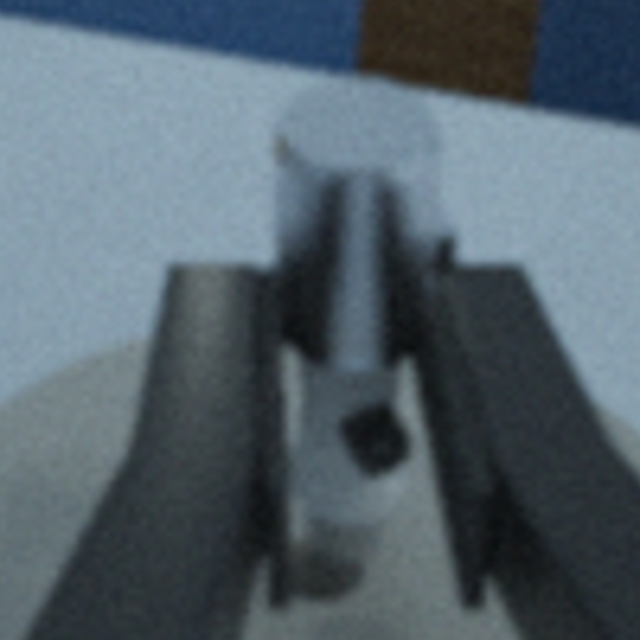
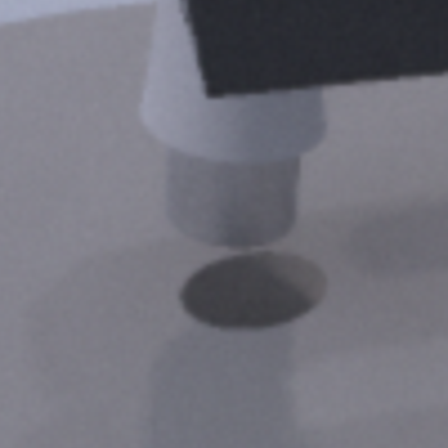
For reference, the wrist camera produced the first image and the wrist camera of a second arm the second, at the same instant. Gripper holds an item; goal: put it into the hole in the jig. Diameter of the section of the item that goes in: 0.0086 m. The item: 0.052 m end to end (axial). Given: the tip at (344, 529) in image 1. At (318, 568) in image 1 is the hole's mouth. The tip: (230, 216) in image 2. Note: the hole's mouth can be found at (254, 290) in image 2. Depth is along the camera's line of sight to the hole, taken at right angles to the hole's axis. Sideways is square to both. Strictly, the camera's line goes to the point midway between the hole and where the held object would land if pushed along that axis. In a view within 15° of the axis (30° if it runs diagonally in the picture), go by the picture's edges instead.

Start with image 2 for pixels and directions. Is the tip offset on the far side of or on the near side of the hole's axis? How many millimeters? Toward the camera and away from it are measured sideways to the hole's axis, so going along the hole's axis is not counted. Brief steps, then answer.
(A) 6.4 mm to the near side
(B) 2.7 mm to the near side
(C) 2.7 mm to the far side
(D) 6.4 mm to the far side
Image 2: tip at (230, 216), hole at (254, 290)
Image 1: tip at (344, 529), hole at (318, 568)
Let g be the gap along the axis, d the offset away from image 2's camera, and s the offset to the right in image 2
s ≈ -0.6 mm
In image 2 it looks 5.3 mm out along the axis: 0.84 g + 0.54 d = 5.3
In image 1 it looks 2.7 mm across the axis (right is positive): 1.0 d + 0.04 s = 2.7
Solving: g = 4.6 mm, d = 2.7 mm
=> C
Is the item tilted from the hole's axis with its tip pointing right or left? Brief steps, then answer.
Tip at (230, 216)
10 mm back along its center line: (236, 89)
If it were straight, that would be at (206, 90)
The difference has a component of 29.3 px right
At about 15.76 px/mm, that's 29.3 / 15.76 = 1.9 mm
Its tail end leans asin(1.9 / 10) = 11° that way, so its tip points left
=> Left
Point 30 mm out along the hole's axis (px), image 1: (323, 320)
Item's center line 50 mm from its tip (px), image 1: (356, 142)
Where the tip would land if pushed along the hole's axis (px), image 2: (241, 270)
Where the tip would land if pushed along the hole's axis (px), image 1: (343, 564)
